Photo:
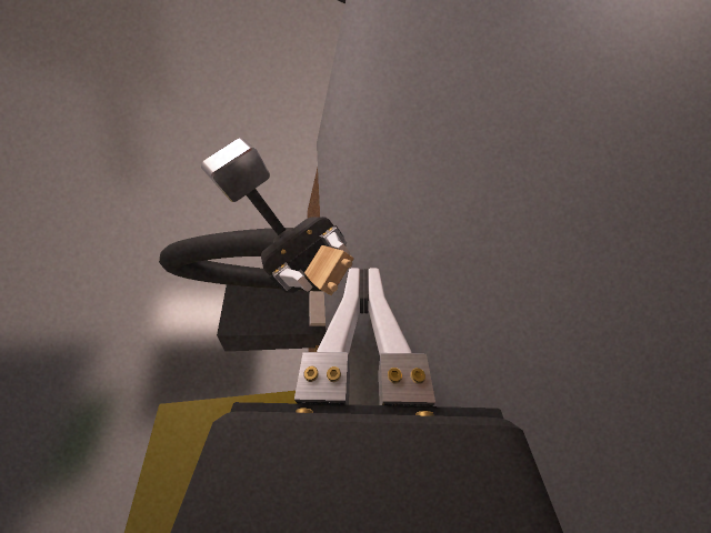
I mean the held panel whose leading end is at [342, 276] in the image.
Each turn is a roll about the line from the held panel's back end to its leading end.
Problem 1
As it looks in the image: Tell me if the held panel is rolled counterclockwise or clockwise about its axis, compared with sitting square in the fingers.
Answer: Counterclockwise
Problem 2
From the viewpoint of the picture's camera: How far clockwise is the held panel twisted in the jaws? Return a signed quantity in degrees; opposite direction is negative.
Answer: -20
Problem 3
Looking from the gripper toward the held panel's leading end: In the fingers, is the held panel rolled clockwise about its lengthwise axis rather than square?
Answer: Yes
